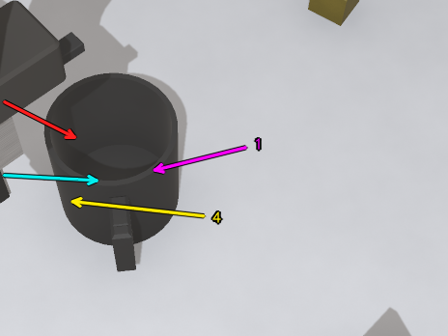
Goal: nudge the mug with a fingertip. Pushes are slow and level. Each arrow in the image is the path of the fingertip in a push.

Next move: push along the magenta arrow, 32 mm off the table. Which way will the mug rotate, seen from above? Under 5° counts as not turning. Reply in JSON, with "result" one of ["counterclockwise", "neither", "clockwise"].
{"result": "neither"}

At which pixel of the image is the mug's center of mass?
(117, 175)

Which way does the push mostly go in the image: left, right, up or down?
left

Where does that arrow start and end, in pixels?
From (245, 147) to (155, 170)
